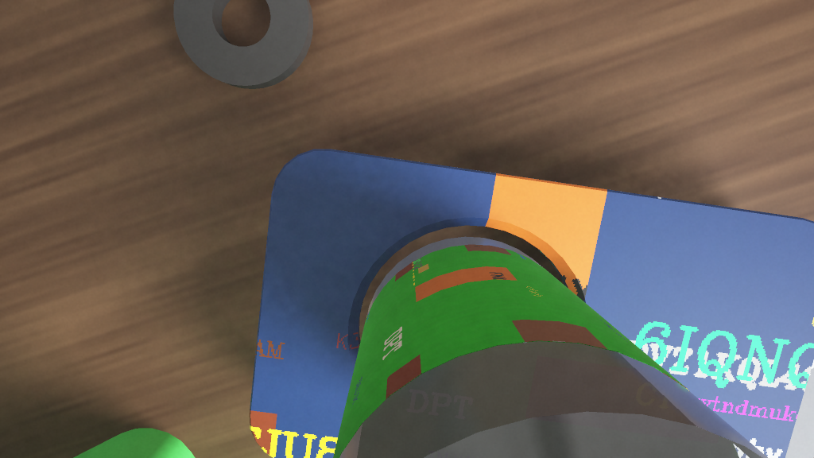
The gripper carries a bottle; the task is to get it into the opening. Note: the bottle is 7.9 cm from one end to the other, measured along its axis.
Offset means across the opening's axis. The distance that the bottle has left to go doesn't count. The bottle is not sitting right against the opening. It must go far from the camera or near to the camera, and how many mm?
Far from the camera, by 1.8 mm.

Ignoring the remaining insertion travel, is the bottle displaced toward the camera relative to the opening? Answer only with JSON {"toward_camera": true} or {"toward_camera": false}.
{"toward_camera": true}

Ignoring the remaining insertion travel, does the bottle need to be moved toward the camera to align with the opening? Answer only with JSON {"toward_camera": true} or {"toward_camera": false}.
{"toward_camera": false}
